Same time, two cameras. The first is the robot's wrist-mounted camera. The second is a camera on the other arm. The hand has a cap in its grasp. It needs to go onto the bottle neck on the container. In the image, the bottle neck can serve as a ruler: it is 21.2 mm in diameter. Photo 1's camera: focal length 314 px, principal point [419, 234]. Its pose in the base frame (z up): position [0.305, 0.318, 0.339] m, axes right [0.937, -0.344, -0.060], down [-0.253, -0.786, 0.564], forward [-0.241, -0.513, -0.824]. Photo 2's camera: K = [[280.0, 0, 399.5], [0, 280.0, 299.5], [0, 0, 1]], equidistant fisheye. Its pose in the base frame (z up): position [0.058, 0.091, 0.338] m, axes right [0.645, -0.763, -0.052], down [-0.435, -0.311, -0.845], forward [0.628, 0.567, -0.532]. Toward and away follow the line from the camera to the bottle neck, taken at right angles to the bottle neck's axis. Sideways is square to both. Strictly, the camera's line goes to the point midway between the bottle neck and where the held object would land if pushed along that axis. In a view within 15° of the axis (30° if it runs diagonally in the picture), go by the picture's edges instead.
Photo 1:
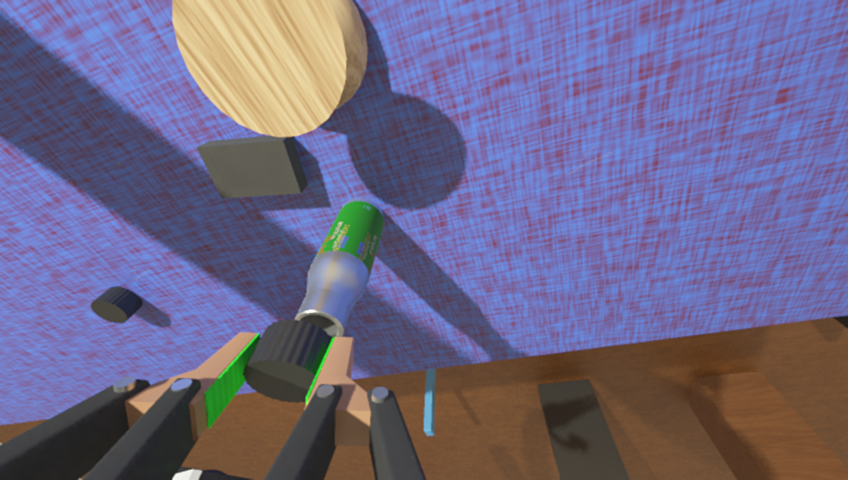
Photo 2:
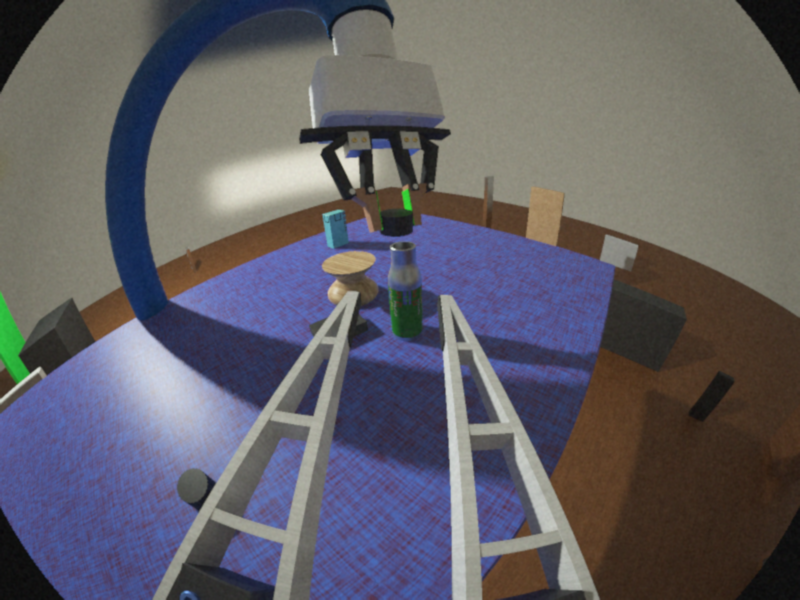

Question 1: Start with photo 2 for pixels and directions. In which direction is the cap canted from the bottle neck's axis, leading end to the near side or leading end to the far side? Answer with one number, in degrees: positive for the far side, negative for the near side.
1
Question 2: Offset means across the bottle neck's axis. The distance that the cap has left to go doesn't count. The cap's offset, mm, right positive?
-5 mm
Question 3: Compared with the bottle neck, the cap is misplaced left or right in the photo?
Left
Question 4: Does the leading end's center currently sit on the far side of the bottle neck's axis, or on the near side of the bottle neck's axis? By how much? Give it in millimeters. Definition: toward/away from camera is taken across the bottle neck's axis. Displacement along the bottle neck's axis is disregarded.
4 mm to the far side
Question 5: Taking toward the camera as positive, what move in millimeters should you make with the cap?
4 mm
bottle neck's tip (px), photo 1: [318, 328]
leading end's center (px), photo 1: [300, 342]
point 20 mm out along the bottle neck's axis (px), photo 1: [301, 371]
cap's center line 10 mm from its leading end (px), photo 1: [290, 366]
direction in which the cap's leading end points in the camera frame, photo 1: [0.05, -0.58, 0.81]
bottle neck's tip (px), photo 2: [403, 245]
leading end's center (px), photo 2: [396, 231]
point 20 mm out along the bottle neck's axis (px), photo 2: [401, 222]
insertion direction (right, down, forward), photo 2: [0.05, 0.84, 0.53]
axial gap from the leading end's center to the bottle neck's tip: 11 mm
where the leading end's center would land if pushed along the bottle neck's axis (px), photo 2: [397, 244]
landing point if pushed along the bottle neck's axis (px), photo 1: [310, 319]
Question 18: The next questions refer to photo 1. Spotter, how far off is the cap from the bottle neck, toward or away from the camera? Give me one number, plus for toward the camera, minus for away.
+4 mm
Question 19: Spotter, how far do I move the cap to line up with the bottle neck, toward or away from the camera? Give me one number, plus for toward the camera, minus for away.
-4 mm
